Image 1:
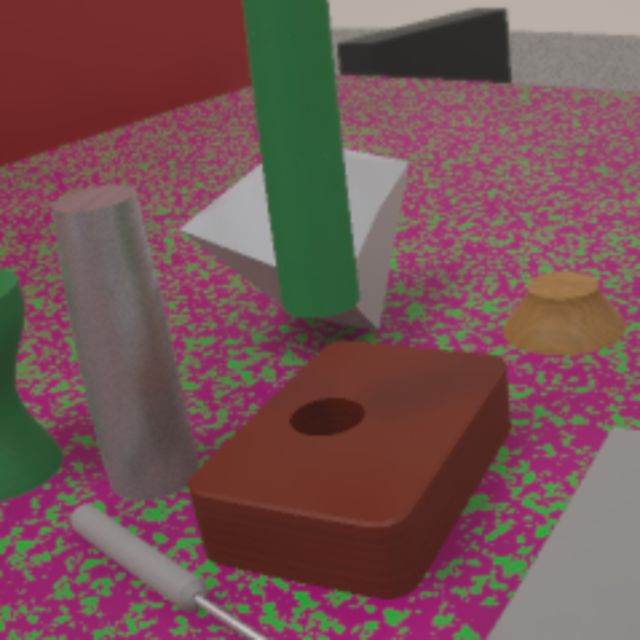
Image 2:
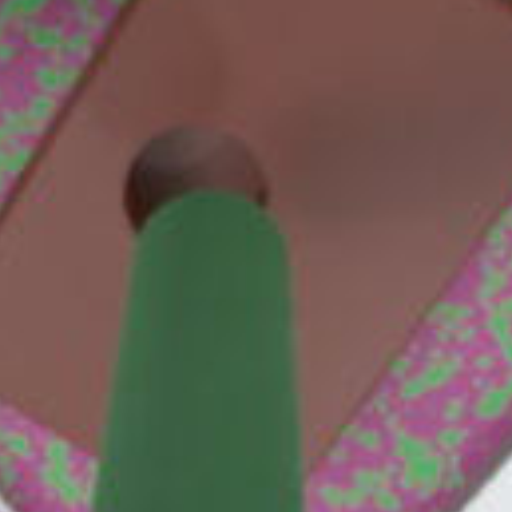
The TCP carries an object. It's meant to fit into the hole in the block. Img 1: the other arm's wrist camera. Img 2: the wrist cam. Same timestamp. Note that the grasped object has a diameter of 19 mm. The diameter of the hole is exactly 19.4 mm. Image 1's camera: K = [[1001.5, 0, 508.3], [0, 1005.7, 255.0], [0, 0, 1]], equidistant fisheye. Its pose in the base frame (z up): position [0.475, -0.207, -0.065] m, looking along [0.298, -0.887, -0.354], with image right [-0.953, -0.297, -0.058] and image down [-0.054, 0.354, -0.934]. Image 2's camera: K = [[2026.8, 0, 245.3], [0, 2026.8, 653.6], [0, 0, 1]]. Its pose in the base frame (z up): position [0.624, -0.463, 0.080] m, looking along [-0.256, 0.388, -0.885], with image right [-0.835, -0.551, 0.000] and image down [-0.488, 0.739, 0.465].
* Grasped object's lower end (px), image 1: (321,301)
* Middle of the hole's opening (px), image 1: (327,416)
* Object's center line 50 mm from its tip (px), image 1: (295,95)
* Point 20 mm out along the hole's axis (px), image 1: (316,345)
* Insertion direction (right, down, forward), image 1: [0.06, 0.93, 0.35]
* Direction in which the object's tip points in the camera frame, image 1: [0.06, 0.93, 0.35]
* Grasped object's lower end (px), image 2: (211,268)
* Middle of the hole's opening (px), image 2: (195,196)
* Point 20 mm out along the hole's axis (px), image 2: (191,239)
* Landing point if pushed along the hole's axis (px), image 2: (215,198)
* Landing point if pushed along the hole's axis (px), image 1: (337,415)
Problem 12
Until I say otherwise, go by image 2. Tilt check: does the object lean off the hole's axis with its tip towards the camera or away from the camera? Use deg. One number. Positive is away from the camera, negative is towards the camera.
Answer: 0
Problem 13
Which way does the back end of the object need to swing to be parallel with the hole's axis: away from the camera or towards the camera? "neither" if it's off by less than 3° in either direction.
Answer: neither
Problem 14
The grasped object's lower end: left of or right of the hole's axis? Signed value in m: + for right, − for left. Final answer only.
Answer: 0.0027
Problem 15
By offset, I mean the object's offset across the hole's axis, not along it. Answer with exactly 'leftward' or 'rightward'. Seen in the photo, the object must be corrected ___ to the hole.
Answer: leftward
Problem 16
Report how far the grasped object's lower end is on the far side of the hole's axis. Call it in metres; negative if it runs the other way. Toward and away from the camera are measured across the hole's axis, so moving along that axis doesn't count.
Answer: 0.0001
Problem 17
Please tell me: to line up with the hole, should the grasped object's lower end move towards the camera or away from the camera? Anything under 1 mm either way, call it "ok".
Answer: ok
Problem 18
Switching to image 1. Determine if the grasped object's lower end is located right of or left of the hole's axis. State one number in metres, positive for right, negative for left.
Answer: 0.0027
